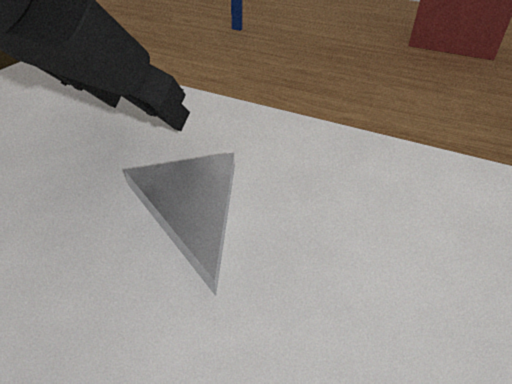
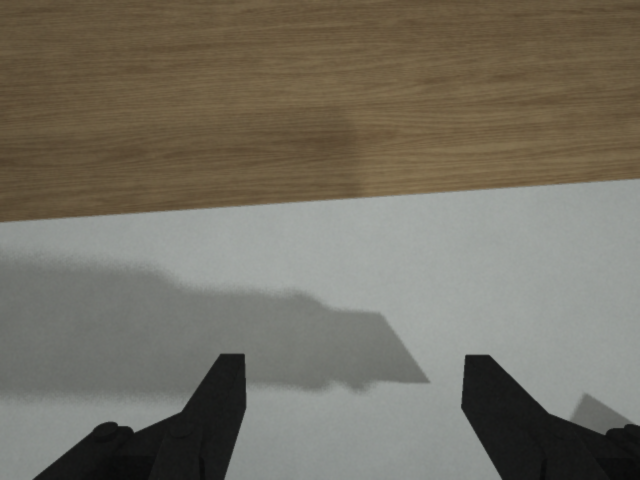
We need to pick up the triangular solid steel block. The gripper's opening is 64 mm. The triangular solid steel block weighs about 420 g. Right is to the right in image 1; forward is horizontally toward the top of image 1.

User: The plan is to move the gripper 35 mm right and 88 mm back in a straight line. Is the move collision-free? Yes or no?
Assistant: No
